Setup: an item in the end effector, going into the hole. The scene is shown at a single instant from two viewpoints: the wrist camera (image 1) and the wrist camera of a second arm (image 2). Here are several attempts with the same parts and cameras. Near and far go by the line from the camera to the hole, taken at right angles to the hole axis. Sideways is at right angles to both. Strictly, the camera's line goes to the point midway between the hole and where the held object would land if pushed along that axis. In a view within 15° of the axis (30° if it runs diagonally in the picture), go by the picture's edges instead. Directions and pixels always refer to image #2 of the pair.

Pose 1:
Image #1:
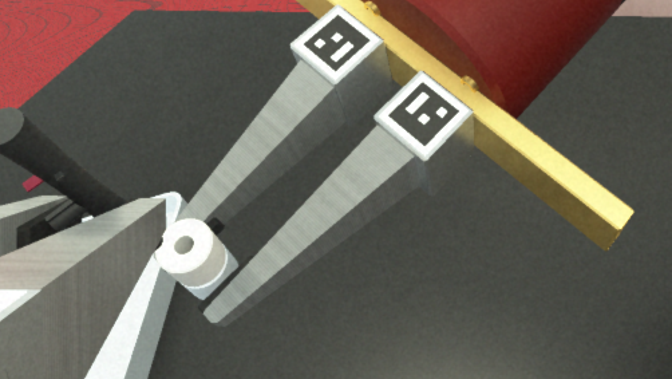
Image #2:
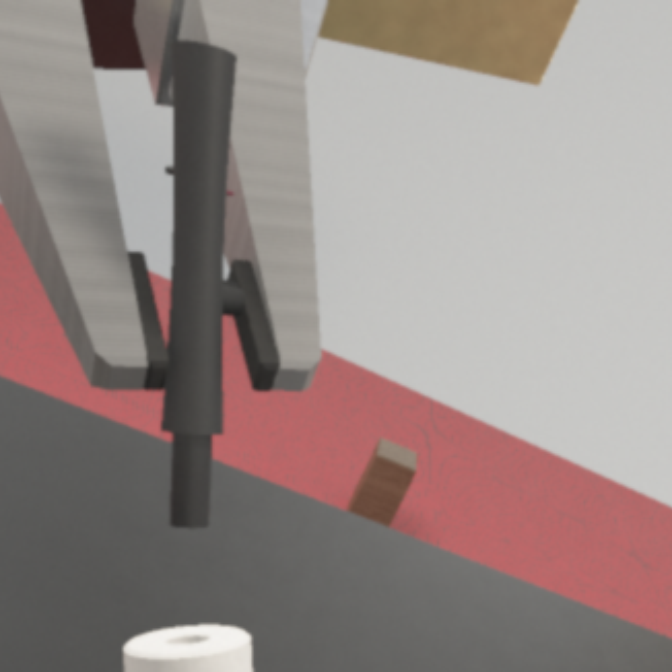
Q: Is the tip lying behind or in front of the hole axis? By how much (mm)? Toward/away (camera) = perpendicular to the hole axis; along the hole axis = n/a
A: 3.3 mm behind
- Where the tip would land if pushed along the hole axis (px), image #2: (195, 630)

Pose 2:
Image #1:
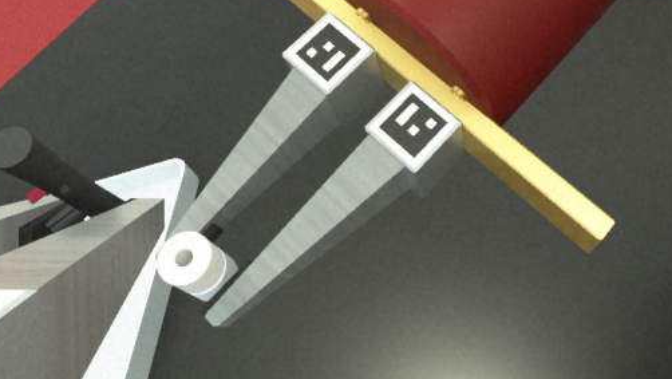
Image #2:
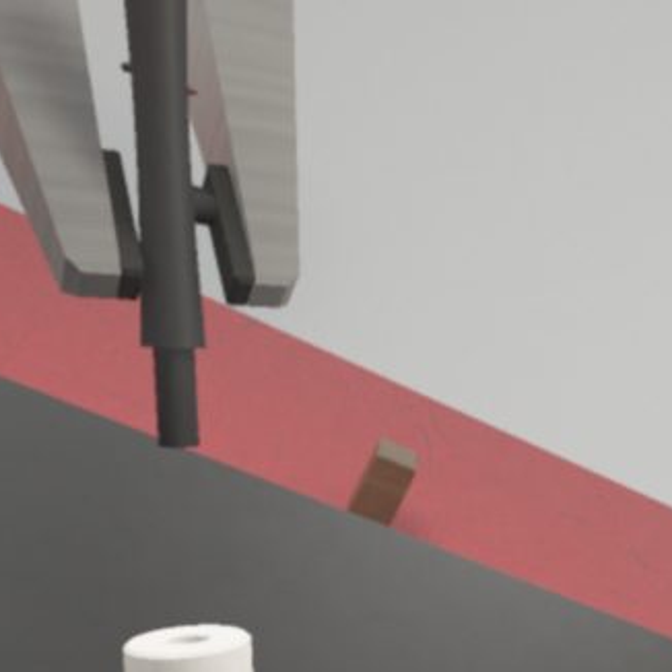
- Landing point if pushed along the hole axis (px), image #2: (189, 639)
